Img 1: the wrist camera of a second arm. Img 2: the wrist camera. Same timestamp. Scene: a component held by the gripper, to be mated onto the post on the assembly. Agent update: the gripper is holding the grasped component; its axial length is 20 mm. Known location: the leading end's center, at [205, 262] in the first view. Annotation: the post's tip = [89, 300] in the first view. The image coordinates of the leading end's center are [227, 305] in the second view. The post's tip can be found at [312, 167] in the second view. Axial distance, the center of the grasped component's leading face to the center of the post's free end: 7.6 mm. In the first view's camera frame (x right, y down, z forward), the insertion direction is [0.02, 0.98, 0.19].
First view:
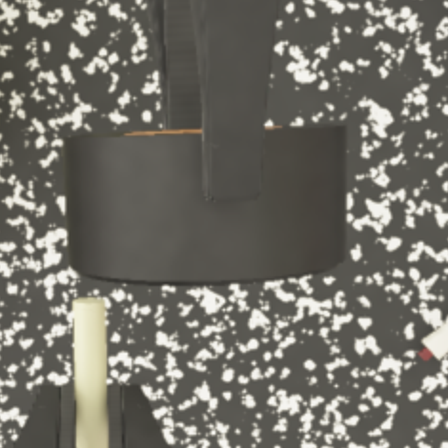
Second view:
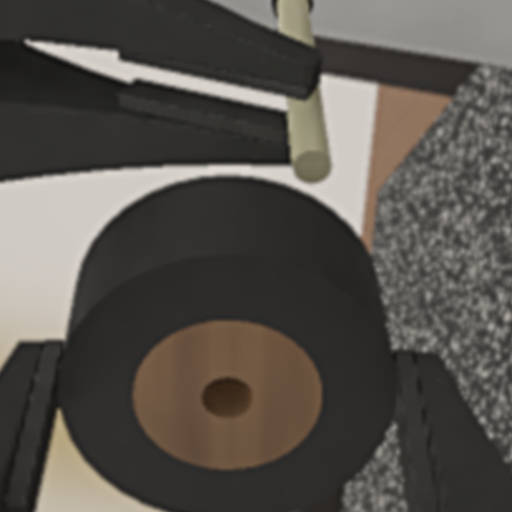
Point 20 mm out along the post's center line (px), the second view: [322, 249]
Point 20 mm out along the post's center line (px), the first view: [87, 179]
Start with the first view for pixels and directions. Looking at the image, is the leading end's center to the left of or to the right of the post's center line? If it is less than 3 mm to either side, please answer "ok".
Right
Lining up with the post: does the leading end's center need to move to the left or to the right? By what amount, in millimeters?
18.5 mm left
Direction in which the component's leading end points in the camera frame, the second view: [0.00, -0.51, 0.86]
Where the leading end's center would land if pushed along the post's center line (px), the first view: [205, 311]
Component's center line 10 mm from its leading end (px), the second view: [227, 349]
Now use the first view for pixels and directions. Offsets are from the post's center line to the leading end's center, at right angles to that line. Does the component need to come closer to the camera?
No.
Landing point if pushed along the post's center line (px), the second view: [227, 273]
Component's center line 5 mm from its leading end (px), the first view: [204, 230]
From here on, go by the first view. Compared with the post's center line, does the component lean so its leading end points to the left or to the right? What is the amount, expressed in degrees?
1.5° right
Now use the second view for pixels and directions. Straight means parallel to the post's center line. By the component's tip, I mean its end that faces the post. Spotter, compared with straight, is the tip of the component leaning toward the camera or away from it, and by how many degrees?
Away from the camera, 1.6°
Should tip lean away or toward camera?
toward
